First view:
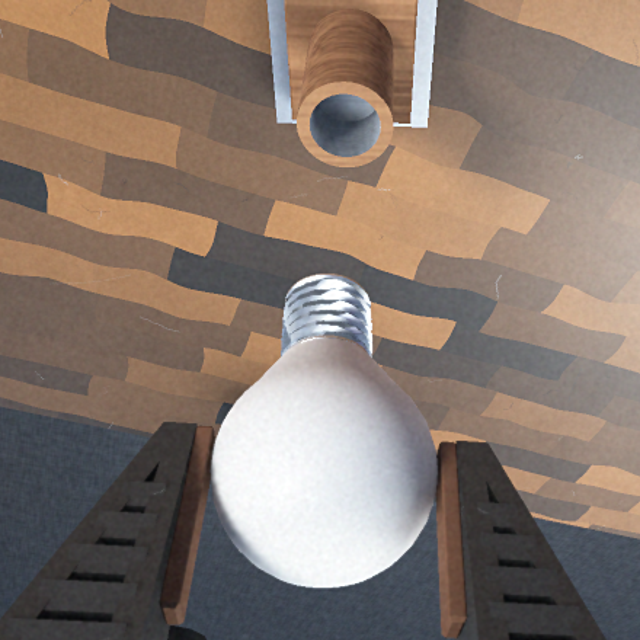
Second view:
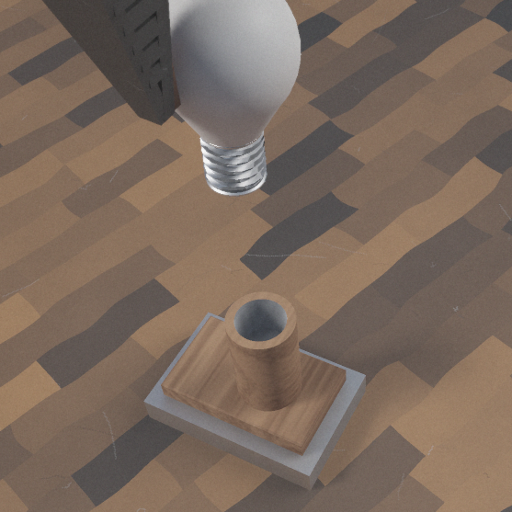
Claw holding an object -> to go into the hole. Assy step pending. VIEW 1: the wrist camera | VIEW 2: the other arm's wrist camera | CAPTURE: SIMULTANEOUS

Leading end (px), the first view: [327, 302]
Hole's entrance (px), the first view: [345, 126]
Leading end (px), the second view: [236, 177]
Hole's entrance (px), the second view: [260, 319]
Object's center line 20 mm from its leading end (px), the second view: [228, 101]
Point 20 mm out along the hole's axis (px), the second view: [253, 272]
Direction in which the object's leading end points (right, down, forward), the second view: [0.01, 0.61, 0.79]
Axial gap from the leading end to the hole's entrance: 52.9 mm
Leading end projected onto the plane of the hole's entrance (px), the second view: [257, 320]
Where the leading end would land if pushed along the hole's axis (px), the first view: [342, 123]
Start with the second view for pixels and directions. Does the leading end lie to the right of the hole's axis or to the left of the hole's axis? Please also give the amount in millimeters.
0.8 mm left
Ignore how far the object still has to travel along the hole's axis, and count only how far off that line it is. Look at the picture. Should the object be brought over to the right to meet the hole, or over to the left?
right
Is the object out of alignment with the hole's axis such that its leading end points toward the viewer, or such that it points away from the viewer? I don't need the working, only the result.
Toward
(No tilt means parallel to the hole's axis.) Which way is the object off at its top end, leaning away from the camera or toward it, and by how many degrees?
Away from the camera, 1.9°
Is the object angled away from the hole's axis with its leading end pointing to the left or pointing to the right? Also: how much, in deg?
2.2° left
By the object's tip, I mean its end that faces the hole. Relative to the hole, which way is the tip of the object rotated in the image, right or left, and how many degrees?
Left, 2.2 degrees
